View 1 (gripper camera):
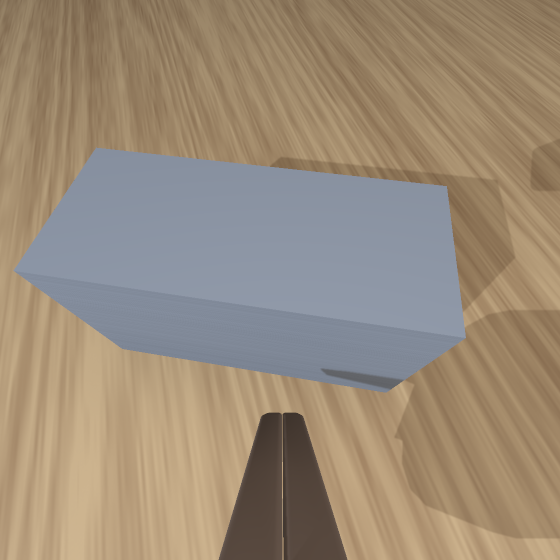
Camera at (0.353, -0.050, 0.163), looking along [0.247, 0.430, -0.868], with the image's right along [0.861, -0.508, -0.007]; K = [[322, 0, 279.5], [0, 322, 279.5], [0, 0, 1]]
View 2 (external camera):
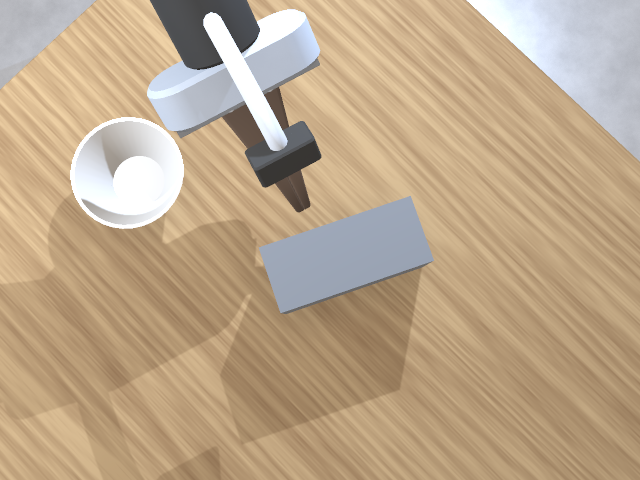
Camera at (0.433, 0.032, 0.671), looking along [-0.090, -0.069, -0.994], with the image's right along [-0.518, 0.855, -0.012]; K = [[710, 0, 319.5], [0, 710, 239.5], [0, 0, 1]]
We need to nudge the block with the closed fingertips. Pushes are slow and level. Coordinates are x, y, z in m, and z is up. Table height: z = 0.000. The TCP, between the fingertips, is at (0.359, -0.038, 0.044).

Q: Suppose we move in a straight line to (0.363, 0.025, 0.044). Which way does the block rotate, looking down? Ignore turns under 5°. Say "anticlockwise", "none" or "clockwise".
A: clockwise

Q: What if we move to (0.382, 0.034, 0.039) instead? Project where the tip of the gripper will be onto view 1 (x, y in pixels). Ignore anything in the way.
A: (244, 249)

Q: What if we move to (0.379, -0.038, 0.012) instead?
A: (320, 403)

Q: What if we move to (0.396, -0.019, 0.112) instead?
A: (383, 203)

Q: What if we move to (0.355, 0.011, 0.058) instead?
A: (203, 296)
